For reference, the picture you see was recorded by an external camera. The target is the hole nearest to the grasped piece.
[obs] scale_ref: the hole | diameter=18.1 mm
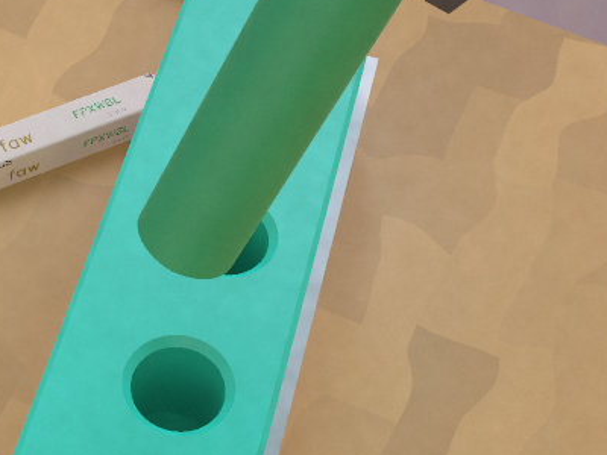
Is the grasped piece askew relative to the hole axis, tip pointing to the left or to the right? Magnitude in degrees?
16.7 degrees left
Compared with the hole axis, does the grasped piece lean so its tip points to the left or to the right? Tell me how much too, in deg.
16.7 degrees left
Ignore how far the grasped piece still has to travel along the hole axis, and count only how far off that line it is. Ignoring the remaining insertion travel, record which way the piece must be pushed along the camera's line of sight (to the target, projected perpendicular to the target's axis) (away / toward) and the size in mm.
Toward, 5.6 mm
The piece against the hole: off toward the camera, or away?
away
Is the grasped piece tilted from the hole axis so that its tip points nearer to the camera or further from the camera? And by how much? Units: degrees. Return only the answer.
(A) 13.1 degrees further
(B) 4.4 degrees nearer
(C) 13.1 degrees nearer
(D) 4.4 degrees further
C
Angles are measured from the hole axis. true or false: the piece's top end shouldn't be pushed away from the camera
true
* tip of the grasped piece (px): [183, 243]
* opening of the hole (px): [178, 384]
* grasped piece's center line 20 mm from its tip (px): [232, 161]
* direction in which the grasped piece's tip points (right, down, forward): [-0.32, 0.69, 0.65]
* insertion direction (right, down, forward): [0.00, 0.60, 0.80]
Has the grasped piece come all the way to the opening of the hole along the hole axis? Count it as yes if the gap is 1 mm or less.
no
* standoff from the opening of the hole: 38.7 mm
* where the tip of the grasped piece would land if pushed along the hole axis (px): [167, 356]
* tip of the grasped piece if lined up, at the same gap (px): [196, 273]
